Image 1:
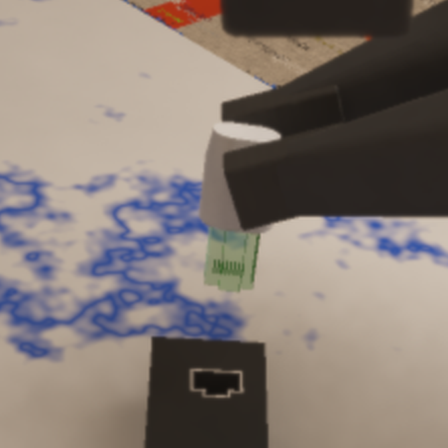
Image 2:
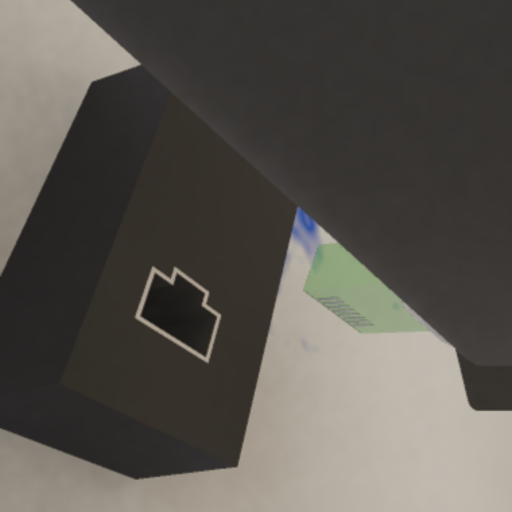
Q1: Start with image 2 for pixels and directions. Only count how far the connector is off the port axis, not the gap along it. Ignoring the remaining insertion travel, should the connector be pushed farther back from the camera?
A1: Yes.

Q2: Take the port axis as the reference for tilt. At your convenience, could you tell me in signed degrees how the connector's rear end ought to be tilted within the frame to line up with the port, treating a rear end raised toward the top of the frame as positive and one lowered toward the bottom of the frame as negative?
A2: +6°

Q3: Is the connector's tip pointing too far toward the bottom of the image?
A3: No

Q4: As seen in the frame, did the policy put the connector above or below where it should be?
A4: Below

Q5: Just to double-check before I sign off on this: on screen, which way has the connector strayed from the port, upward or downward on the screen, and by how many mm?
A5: Downward, 1 mm

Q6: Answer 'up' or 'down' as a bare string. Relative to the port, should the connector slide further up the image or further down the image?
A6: up

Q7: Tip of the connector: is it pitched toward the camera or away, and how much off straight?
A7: Away, 10°

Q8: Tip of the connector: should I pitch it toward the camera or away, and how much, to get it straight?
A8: Toward, 10°

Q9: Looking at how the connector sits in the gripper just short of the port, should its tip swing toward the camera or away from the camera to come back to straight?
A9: Its tip should swing 10° toward the camera.
